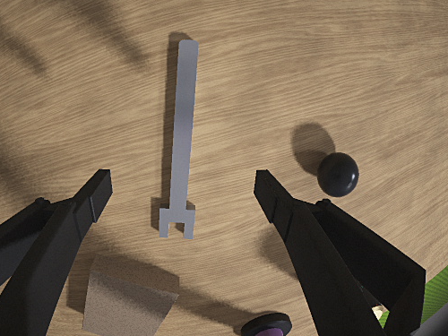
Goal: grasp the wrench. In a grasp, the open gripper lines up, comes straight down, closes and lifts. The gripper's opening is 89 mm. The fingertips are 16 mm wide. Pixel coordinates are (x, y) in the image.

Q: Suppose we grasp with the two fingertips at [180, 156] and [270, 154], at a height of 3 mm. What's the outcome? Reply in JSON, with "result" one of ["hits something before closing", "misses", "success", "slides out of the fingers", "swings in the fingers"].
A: {"result": "hits something before closing"}
